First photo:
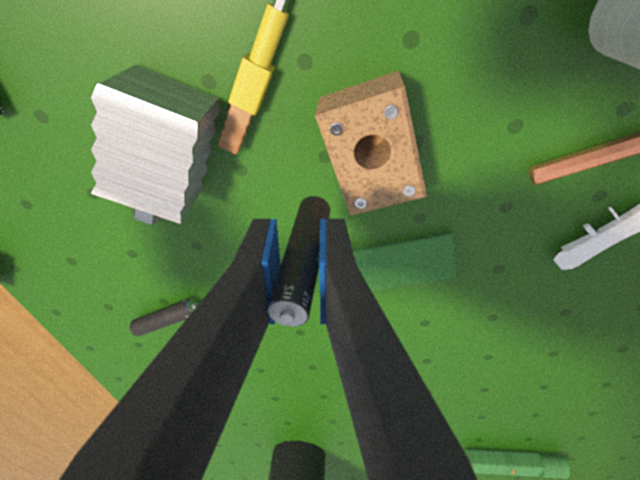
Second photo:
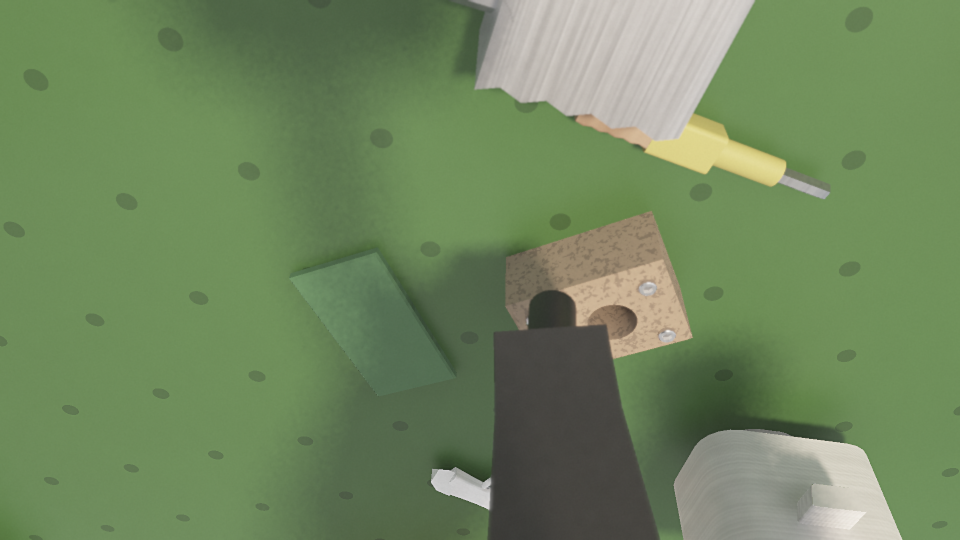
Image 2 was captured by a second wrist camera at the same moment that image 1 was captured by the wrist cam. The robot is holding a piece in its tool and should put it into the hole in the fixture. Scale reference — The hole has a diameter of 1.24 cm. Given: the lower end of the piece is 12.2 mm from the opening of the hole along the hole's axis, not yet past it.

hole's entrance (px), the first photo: (372, 152)
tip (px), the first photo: (315, 208)
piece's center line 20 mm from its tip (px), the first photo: (304, 248)
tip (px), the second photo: (552, 307)
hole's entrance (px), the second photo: (612, 322)
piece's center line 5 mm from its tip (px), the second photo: (552, 322)
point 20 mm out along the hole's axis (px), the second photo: (621, 385)
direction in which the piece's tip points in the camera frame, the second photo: [0.09, -0.60, 0.79]
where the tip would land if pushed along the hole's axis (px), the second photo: (550, 270)
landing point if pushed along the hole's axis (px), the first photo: (317, 189)
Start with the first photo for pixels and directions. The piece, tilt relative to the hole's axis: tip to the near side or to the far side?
near side
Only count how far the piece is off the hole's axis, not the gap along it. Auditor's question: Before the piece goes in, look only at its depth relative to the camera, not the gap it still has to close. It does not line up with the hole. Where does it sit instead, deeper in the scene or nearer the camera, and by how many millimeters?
Deeper in the scene, 15 mm
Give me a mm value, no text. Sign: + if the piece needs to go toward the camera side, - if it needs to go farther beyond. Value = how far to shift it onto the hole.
15
